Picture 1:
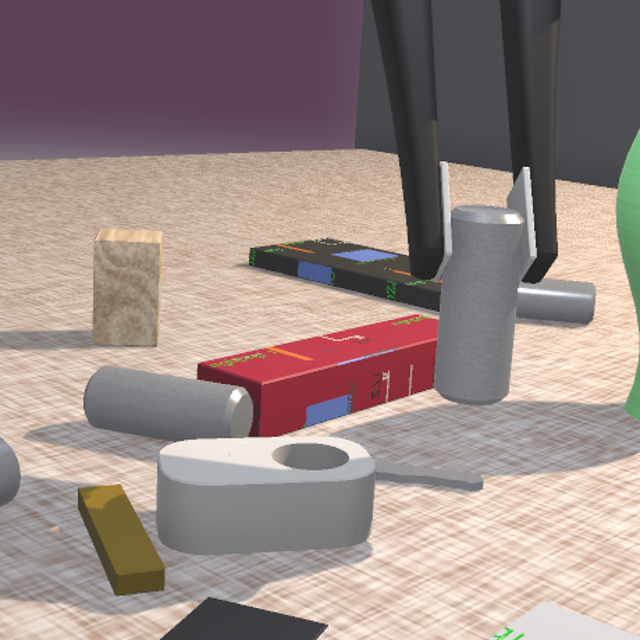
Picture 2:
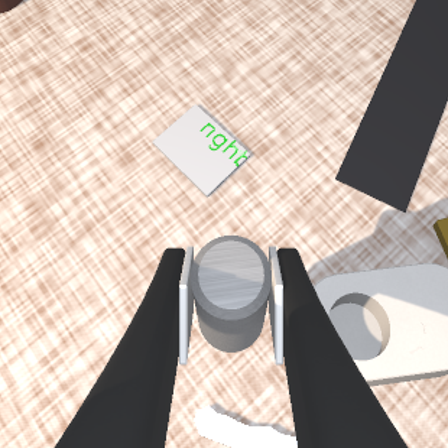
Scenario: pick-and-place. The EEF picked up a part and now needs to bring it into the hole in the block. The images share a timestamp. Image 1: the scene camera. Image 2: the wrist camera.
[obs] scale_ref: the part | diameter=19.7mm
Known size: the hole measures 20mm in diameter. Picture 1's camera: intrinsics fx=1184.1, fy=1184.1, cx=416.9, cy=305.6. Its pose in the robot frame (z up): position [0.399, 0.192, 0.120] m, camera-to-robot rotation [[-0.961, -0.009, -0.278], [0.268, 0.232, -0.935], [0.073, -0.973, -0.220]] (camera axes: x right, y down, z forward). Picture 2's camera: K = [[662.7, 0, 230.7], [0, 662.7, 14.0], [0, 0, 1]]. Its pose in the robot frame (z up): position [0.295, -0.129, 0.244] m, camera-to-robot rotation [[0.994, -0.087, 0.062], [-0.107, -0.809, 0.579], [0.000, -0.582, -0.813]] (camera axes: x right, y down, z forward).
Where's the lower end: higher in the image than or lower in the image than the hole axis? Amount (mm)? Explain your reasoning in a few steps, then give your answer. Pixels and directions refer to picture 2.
Lower end at (231, 317), hole at (359, 325)
Gap along the axis ≈ 16.8 mm
Pushed straight in, it lands at (231, 328)
Its miss has a component of 2.5 px toward the bottom of the picture
Scale that way ≈ 3.4 px/mm
Offset = 2.5 / 3.4 = 0.7 mm
So: 0.7 mm lower
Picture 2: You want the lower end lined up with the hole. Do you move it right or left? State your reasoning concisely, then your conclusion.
Lower end at (231, 317), hole at (359, 325)
Gap along the axis ≈ 16.8 mm
Pushed straight in, it lands at (231, 328)
Its miss has a component of 127.9 px left
Scale that way ≈ 3.13 px/mm
Offset = 127.9 / 3.13 = 40.9 mm
So: Right
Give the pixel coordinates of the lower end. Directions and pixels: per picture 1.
(470, 396)
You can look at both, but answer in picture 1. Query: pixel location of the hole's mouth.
(310, 456)
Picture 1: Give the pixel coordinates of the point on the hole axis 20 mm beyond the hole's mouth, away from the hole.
(314, 381)
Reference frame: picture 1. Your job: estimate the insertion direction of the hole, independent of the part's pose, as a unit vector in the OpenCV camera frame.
[-0.07, 0.97, 0.22]
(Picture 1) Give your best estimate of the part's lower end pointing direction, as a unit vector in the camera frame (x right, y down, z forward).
[-0.07, 0.97, 0.22]
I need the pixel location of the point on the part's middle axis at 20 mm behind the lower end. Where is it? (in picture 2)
(231, 302)
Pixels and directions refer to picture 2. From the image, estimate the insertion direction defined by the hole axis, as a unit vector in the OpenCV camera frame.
[0.00, 0.58, 0.81]
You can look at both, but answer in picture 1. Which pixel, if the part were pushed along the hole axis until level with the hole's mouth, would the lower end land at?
(465, 456)
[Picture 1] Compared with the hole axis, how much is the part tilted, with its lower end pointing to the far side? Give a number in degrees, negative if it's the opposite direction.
0
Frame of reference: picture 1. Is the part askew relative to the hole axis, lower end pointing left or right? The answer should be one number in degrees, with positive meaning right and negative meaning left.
0
